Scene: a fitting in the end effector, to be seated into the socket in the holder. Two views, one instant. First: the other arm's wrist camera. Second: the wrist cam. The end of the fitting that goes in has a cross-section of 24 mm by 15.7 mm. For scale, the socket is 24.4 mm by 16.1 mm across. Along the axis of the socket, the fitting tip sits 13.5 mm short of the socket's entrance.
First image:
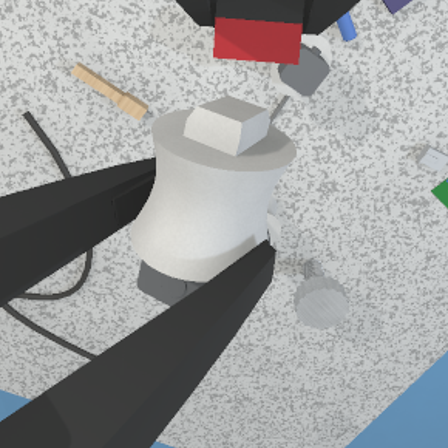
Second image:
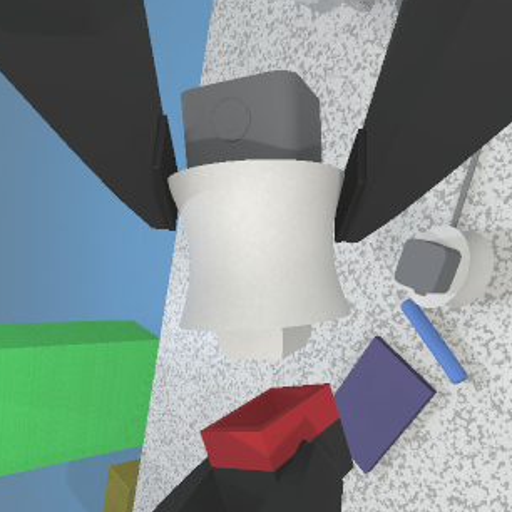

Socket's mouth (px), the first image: (255, 60)
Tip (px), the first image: (234, 107)
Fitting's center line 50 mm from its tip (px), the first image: (196, 256)
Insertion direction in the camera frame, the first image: [0.08, -0.99, -0.15]
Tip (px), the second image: (269, 352)
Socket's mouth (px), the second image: (266, 406)
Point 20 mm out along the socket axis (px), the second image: (243, 331)
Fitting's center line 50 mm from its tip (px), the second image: (255, 141)
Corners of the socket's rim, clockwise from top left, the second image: (212, 427), (271, 390), (317, 386), (259, 426)
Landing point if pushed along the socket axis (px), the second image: (284, 403)
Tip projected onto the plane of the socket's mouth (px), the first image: (238, 59)

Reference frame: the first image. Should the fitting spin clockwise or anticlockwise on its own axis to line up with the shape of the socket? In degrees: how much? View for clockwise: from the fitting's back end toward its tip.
Clockwise, 20°

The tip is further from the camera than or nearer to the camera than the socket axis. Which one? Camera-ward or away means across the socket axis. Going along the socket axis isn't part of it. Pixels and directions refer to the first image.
Further

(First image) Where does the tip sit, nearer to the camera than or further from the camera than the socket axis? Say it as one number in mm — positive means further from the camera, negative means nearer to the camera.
1.7

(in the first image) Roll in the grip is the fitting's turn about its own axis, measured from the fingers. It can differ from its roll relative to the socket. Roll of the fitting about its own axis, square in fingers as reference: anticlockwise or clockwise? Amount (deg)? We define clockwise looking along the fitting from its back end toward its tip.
Clockwise, 22°

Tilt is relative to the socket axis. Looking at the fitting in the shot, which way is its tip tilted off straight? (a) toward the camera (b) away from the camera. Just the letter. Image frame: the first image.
a

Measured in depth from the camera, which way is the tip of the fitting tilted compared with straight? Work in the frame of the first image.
Toward the camera

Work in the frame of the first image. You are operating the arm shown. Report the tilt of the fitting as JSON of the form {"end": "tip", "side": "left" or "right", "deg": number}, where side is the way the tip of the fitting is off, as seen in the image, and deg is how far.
{"end": "tip", "side": "right", "deg": 10}

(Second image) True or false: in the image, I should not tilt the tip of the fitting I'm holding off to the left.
True

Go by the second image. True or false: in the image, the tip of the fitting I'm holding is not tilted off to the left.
False
